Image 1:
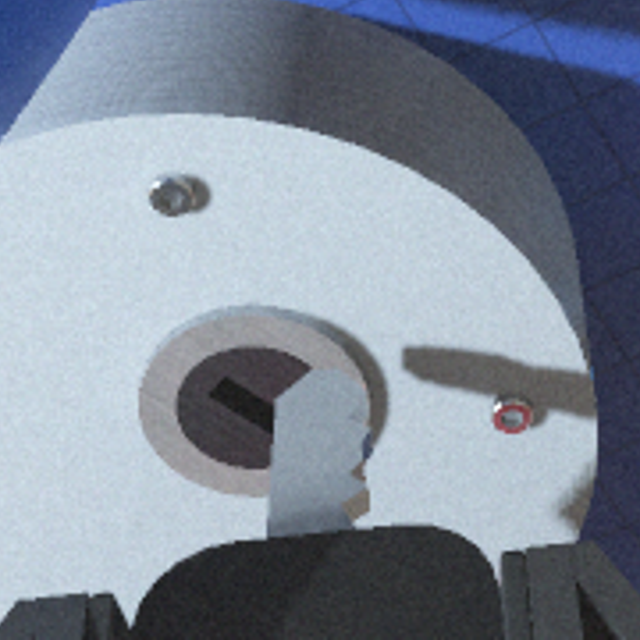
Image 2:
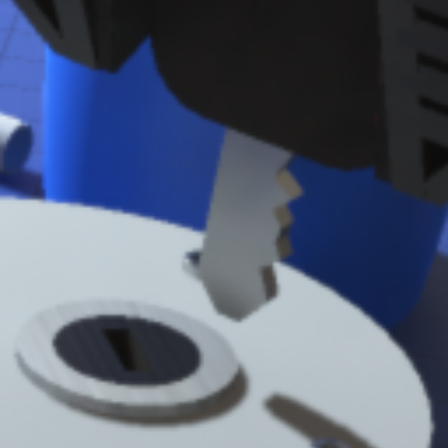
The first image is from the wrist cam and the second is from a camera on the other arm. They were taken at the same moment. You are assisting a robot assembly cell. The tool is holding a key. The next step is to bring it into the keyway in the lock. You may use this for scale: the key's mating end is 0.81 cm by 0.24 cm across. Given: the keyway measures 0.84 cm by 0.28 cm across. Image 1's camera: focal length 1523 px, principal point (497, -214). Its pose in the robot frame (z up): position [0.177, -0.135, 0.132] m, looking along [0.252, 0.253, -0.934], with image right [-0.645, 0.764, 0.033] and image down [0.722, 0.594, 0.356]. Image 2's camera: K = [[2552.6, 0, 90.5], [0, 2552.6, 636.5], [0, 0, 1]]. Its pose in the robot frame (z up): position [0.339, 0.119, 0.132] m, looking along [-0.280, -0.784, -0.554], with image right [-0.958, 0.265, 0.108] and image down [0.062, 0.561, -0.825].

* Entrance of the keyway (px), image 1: (254, 408)
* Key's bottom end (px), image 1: (326, 380)
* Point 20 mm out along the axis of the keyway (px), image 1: (224, 596)
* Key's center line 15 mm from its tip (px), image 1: (322, 518)
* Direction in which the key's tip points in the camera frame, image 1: [-0.08, -0.35, 0.93]
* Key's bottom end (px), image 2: (234, 313)
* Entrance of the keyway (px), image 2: (127, 350)
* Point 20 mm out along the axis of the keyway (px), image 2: (153, 151)
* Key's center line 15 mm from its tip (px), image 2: (265, 167)
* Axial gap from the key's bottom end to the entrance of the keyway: 4.1 mm
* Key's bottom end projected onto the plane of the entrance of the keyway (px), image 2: (228, 352)
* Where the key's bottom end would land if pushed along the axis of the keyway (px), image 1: (329, 347)
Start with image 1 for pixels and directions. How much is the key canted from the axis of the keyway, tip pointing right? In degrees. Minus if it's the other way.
-3
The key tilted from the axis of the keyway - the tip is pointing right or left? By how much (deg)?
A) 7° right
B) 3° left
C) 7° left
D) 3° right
B
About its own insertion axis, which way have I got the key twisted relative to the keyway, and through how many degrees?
Counterclockwise, through 43 degrees.
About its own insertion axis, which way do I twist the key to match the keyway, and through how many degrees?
Clockwise, through 43 degrees.
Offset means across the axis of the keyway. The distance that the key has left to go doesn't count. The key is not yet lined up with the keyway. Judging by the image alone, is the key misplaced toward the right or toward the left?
Toward the right
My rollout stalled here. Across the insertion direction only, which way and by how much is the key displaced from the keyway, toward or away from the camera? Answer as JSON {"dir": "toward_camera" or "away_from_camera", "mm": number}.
{"dir": "toward_camera", "mm": 7.7}
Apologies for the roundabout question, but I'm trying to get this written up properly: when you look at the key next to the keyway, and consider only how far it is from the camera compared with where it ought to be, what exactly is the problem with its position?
It's too close to the camera
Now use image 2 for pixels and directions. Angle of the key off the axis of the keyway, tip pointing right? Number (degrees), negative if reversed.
-3
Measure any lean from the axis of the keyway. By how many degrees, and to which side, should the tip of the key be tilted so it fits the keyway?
3° to the right
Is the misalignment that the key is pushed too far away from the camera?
Yes
